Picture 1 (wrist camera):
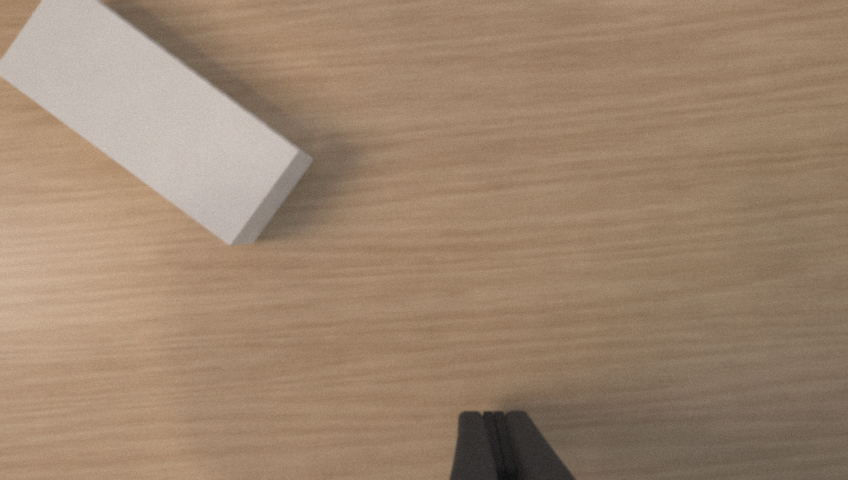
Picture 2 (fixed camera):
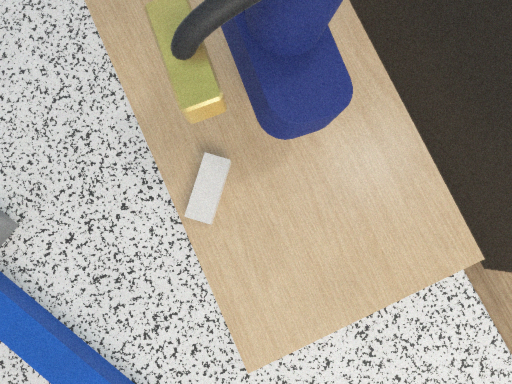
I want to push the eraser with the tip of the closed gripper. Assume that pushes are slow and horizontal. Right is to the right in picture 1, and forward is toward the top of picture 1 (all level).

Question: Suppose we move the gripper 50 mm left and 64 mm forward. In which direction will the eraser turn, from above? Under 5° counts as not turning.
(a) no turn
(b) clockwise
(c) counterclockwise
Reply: c
